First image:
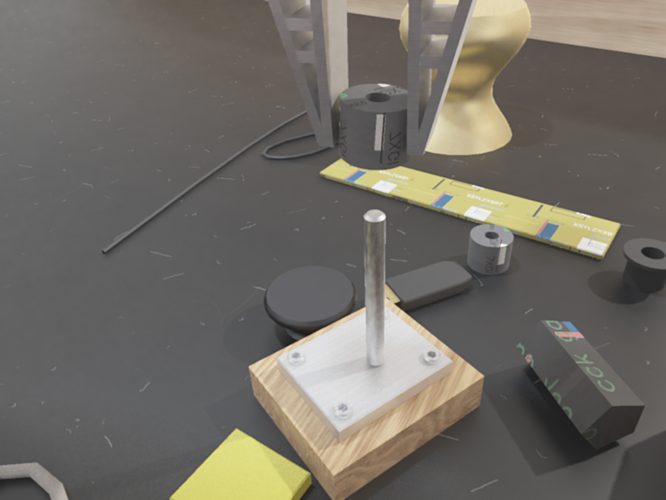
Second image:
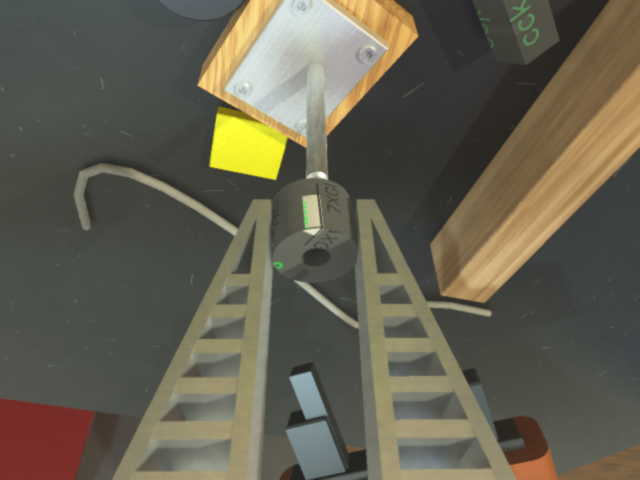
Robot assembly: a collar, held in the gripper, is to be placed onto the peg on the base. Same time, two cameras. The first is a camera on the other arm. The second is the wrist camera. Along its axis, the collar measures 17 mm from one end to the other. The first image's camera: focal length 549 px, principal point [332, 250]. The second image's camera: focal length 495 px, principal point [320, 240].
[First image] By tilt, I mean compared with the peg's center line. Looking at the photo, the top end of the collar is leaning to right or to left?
right
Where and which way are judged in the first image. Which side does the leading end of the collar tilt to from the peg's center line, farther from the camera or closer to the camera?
farther
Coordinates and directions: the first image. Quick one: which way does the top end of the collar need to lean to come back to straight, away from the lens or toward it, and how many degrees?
Away from the lens, 2°
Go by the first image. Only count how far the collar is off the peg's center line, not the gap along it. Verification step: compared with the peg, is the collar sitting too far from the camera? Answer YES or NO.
YES
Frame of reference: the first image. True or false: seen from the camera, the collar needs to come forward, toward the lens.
True
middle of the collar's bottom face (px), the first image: [374, 153]
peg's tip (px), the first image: [374, 213]
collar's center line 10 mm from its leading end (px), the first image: [376, 122]
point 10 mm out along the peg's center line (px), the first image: [374, 184]
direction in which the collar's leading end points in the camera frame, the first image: [-0.01, 0.80, 0.60]
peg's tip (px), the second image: [317, 182]
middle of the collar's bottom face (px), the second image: [311, 206]
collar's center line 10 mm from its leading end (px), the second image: [314, 235]
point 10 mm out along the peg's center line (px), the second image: [317, 206]
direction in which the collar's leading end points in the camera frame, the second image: [-0.08, -0.76, 0.65]
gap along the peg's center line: 16.6 mm
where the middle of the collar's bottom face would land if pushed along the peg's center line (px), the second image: [311, 165]
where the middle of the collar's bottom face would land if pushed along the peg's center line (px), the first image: [374, 202]
